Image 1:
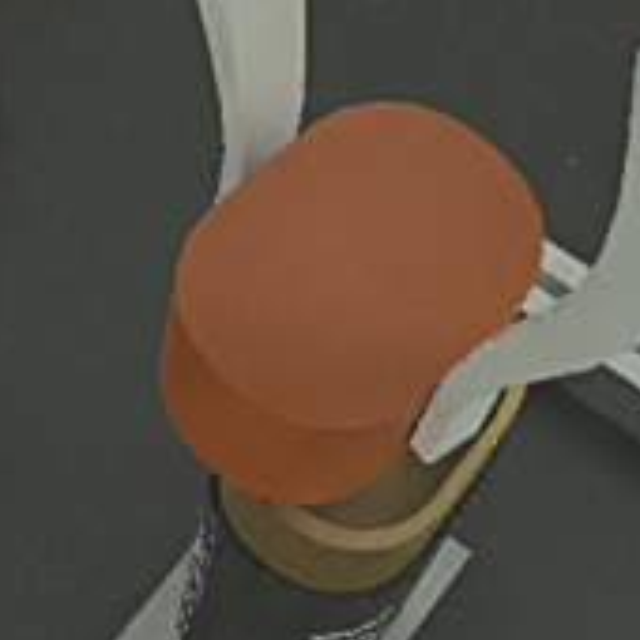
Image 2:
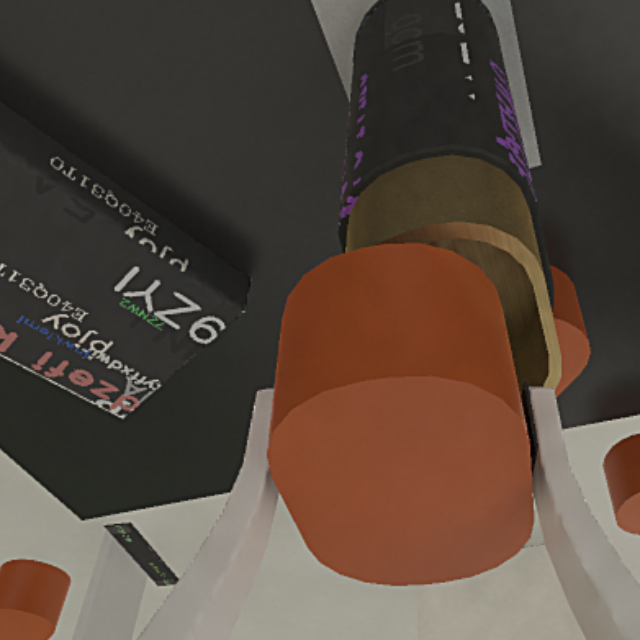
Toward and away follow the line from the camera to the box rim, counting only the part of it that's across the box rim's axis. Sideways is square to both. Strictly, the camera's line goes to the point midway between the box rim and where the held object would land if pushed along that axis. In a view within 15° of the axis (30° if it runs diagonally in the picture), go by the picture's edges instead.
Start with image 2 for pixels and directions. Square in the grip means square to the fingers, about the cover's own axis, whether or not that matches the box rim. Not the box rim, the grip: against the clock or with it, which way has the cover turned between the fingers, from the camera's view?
against
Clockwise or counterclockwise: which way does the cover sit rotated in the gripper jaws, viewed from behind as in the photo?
Counterclockwise
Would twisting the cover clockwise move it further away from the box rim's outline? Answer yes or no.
Yes
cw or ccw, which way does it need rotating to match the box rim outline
ccw
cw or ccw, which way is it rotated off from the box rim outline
cw
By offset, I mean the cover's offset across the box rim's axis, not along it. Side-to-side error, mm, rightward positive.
-11 mm
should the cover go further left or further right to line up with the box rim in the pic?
further right
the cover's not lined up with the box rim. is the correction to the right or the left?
to the right
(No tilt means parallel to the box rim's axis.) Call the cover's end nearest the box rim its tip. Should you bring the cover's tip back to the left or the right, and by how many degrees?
The right, 2°
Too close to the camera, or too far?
Too far.
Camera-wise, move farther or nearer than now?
Nearer
